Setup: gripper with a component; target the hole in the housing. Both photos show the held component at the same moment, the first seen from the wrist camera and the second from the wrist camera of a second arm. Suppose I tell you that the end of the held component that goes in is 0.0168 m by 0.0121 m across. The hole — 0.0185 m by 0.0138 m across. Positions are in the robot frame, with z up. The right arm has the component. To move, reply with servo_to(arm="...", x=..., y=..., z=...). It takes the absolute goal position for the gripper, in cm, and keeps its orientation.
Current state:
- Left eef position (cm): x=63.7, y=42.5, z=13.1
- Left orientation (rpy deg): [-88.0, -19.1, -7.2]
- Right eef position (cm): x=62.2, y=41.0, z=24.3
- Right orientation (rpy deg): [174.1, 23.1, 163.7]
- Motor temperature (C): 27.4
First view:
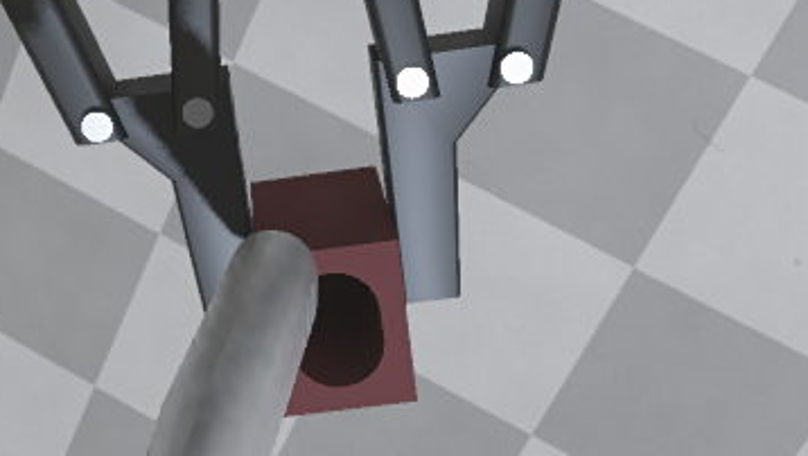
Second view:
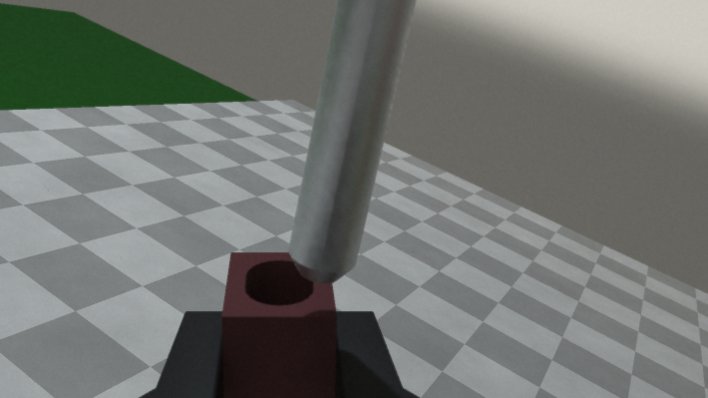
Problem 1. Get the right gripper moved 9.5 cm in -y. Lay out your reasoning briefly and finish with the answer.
Now at x=62.2, y=41.0, z=24.3
Move by x=0.0, y=-9.5, z=0.0
x: 62.2 + 0.0 = 62.2
y: 41.0 - 9.5 = 31.5
z: 24.3 + 0.0 = 24.3
=> servo_to(arm="right", x=62.2, y=31.5, z=24.3)
